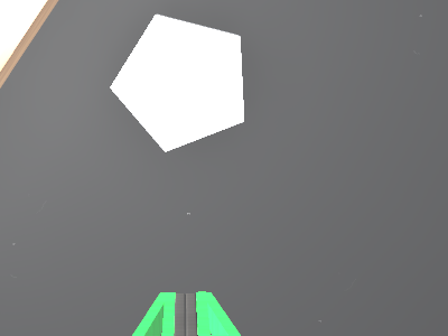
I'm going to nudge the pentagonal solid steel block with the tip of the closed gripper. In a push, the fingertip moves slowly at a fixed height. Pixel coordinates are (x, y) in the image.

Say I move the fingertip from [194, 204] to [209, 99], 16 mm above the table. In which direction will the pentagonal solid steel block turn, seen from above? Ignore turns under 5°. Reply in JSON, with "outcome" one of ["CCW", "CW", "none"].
{"outcome": "CCW"}
